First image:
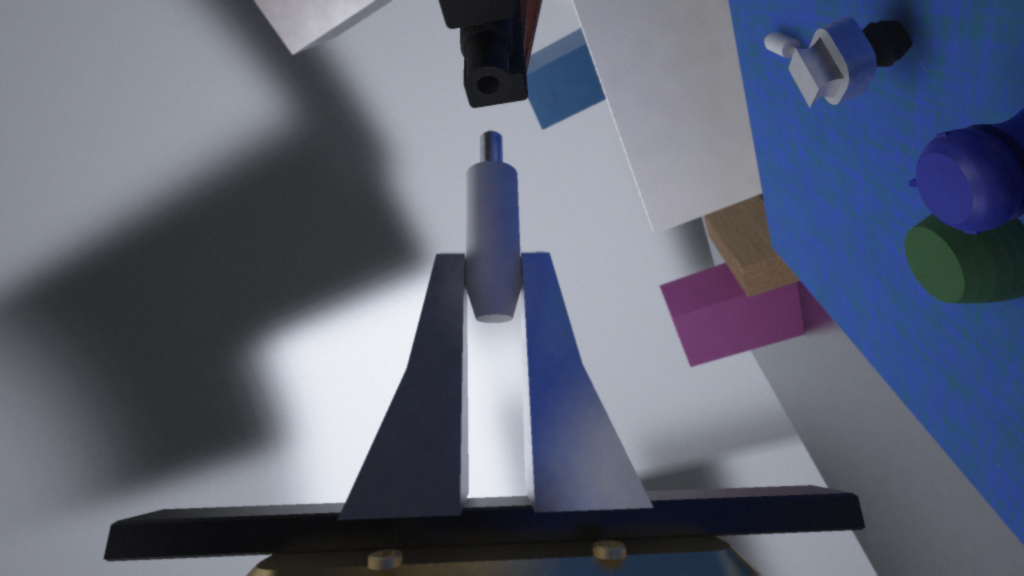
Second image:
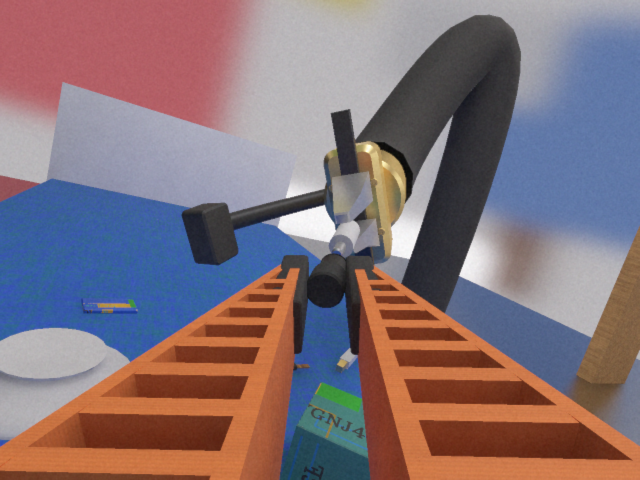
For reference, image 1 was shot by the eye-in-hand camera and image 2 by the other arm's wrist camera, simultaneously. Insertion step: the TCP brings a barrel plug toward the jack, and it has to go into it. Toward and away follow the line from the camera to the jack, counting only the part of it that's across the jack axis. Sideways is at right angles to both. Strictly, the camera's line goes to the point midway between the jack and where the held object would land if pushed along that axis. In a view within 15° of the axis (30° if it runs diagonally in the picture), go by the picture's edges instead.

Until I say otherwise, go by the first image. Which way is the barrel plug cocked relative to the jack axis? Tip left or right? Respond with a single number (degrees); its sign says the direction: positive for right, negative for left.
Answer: 1
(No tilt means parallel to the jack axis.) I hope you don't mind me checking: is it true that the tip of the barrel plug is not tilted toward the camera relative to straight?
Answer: No
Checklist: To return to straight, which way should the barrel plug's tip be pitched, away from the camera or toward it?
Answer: The tip should be pitched 2° away from the camera.
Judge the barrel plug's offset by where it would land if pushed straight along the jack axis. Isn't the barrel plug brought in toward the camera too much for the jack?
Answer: Yes
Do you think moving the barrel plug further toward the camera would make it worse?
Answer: Yes
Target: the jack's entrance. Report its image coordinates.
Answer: (488, 84)
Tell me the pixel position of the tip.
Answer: (491, 135)
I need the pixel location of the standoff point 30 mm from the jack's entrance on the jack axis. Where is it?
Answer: (493, 185)
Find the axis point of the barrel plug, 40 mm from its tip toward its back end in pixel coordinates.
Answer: (493, 293)
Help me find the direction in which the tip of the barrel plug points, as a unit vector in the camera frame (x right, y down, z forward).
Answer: [-0.03, -0.95, 0.30]
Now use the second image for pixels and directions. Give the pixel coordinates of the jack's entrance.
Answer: (334, 266)
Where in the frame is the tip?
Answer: (336, 254)
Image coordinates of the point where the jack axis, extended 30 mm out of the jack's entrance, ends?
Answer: (342, 245)
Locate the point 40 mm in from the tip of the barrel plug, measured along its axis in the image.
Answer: (349, 229)
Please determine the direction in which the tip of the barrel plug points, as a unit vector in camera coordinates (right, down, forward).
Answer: [-0.22, 0.31, -0.92]
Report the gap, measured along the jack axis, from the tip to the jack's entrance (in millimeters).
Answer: 16.7 mm
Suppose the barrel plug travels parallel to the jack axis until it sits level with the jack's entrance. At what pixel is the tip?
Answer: (331, 267)
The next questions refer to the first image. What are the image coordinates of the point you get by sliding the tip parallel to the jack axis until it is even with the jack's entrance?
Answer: (488, 81)
